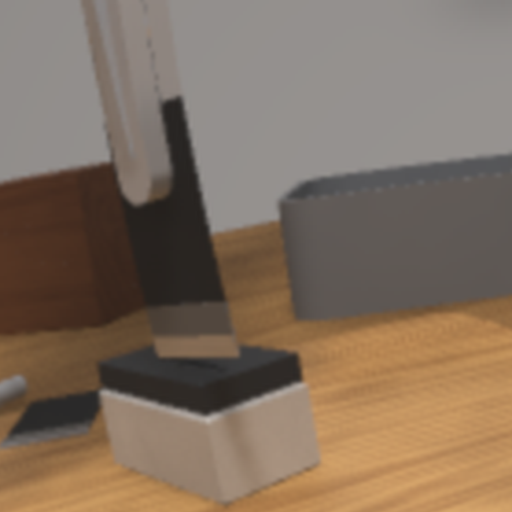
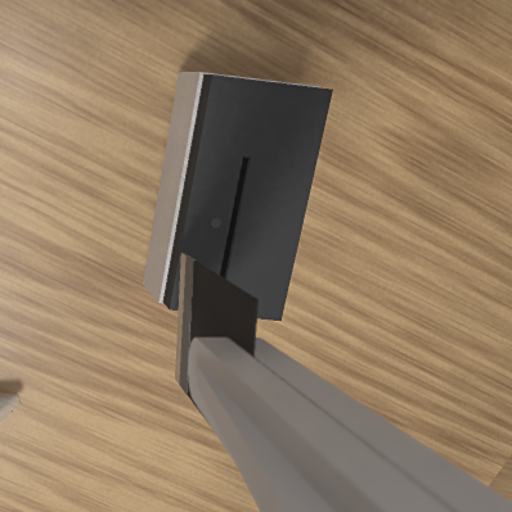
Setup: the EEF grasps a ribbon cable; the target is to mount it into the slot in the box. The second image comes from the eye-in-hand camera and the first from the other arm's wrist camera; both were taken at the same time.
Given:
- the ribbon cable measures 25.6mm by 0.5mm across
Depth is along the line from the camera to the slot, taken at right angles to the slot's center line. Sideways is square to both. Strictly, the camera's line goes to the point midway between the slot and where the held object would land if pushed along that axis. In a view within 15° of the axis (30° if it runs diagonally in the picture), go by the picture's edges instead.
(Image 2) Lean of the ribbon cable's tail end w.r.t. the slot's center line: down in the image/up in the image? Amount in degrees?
Up, 4°
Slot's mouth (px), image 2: (233, 224)
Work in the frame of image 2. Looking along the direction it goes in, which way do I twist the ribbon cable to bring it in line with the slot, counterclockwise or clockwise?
Twist it 7° clockwise.
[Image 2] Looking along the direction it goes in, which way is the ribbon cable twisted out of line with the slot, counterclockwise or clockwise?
It's twisted 7° counterclockwise out of line.
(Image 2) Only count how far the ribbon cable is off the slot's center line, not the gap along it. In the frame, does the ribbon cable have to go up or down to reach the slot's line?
It has to go up in the frame.
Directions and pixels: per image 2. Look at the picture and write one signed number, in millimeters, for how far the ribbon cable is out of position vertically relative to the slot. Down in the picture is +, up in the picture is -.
+17.5 mm
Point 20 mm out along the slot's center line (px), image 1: (175, 266)
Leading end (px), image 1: (197, 356)
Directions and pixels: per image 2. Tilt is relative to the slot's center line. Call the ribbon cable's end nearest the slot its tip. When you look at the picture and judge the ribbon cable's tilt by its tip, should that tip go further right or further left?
The tip should go further left.
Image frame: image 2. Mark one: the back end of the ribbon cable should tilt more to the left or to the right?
right
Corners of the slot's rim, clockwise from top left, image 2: (243, 157), (249, 158), (223, 288), (217, 287)
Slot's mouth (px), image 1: (192, 362)
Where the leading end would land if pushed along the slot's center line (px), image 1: (202, 385)
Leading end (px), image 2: (179, 316)
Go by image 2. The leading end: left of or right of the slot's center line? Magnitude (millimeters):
Left, 11.1 mm
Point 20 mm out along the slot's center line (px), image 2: (269, 244)
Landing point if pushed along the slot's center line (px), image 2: (172, 309)
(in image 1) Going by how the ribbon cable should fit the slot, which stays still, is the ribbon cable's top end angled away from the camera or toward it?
The top end is angled 2 degrees away from the camera.
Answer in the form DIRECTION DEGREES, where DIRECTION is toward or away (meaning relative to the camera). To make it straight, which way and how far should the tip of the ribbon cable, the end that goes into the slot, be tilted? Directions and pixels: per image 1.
away 2
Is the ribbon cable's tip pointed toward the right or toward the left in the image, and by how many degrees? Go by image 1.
Toward the right, 4°
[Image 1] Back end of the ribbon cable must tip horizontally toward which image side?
Right
